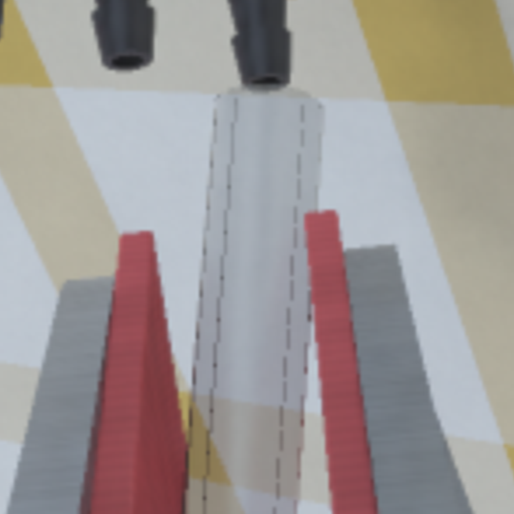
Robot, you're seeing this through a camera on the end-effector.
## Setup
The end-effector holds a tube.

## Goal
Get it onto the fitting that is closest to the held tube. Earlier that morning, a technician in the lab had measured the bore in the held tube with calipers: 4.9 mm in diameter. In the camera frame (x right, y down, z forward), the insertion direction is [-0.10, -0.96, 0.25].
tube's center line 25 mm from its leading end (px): (243, 455)
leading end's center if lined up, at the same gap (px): (269, 112)
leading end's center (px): (269, 102)
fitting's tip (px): (266, 83)
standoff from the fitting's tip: 2.2 mm
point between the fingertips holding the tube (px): (244, 339)
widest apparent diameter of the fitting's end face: 49 px
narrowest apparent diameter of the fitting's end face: 18 px
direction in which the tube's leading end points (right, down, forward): [0.07, -0.96, 0.25]
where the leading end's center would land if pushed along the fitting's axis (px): (266, 72)
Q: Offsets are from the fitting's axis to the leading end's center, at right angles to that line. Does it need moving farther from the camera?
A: Yes.
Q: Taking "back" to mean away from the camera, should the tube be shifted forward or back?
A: back
